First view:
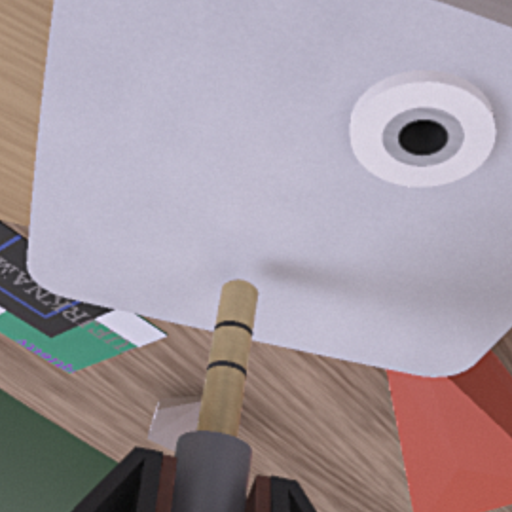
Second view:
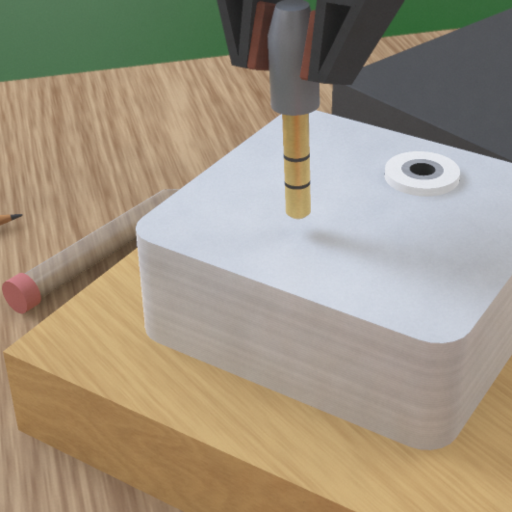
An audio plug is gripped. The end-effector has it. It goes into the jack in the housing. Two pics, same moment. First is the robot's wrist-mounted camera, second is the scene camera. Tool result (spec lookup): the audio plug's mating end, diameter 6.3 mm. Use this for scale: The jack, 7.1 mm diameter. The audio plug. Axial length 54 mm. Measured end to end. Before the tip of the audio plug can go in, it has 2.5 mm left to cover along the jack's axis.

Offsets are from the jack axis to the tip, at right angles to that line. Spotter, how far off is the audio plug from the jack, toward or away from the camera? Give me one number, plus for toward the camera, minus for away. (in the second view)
+30 mm
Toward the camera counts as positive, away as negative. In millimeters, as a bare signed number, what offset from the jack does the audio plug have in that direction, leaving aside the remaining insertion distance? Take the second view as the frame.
30
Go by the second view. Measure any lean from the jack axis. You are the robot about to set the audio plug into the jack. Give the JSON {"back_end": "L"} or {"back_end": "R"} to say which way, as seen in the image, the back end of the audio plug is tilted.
{"back_end": "L"}
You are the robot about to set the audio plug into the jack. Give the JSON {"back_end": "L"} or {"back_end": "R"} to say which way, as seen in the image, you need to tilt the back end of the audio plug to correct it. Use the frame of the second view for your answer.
{"back_end": "R"}
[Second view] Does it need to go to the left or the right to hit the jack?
right
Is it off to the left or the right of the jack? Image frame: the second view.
left
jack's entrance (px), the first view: (423, 137)
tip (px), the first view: (240, 287)
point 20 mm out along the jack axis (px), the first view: (430, 251)
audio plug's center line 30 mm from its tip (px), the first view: (214, 447)
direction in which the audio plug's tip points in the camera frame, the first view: [0.11, -0.79, 0.60]
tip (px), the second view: (298, 214)
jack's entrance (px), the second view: (422, 169)
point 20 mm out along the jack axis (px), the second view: (428, 102)
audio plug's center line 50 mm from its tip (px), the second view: (292, 22)
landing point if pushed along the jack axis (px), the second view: (298, 222)
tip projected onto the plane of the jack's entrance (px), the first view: (242, 275)
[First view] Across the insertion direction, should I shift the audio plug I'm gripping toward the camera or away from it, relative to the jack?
I should shift it toward the camera.
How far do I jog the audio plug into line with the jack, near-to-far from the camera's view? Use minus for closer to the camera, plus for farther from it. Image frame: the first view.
-34 mm
